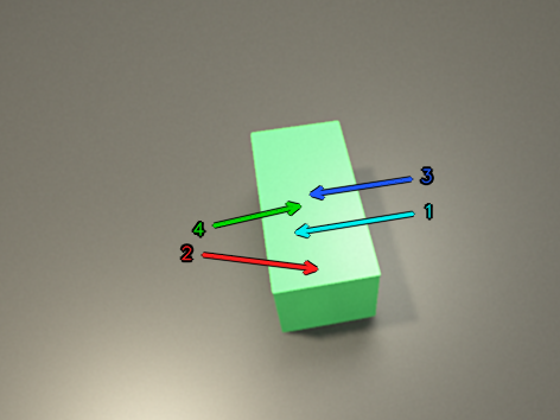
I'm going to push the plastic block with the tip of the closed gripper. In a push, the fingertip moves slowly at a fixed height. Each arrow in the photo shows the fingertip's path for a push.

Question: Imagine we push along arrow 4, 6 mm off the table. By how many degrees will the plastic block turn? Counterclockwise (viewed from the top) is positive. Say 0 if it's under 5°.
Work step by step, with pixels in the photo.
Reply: The push goes from [214, 225] to [298, 206].
In the photo, it goes mostly right.
The center of mass is at [311, 221]. Projected to the push's height, it's at [313, 239].
The push's line passes above the center of mass.
Pushing right, above the center of mass, turns it clockwise.
Answer: -33
